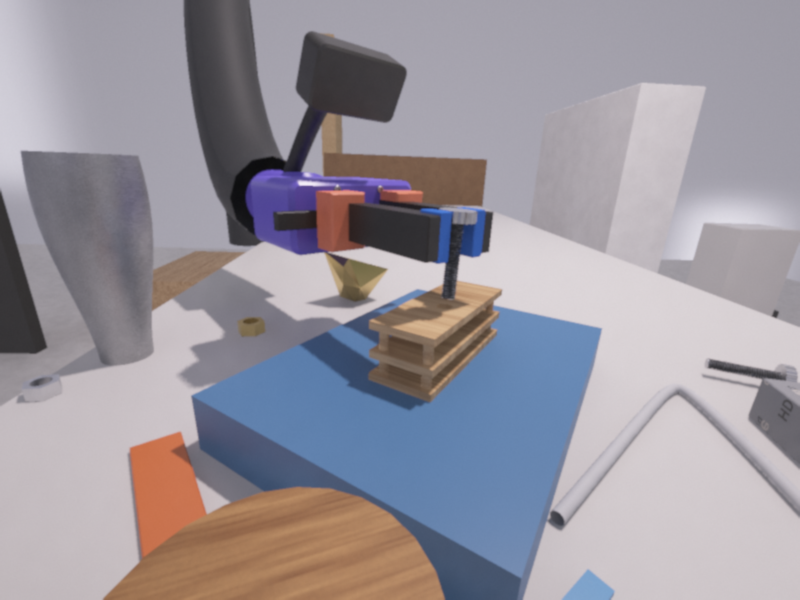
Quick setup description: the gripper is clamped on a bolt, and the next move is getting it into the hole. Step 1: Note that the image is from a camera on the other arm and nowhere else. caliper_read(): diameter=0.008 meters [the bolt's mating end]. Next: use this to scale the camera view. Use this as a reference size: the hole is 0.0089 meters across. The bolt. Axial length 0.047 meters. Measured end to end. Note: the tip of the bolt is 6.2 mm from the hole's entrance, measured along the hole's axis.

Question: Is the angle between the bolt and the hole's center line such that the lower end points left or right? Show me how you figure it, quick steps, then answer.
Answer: Lower end at (448, 297)
30 mm back along its center line: (454, 242)
If it were straight, that would be at (452, 242)
The difference has a component of 2.1 px right
At about 1.94 px/mm, that's 2.1 / 1.94 = 1.1 mm
Its tail end leans asin(1.1 / 30) = 2° that way, so its lower end points left
Final answer: left
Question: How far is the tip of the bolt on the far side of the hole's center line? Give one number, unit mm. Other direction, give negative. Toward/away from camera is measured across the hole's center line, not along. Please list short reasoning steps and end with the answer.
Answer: Lower end at (448, 297), hole at (444, 306)
Gap along the axis ≈ 6.2 mm
Pushed straight in, it lands at (447, 308)
Its miss has a component of 1.6 px towards the camera
Scale that way ≈ 0.61 px/mm
Offset = 1.6 / 0.61 = 2.6 mm
Final answer: -2.6
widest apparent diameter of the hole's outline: 16 px
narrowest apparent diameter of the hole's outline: 5 px
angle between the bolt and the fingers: 91°
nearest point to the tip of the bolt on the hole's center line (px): (445, 295)
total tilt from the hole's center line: 2°
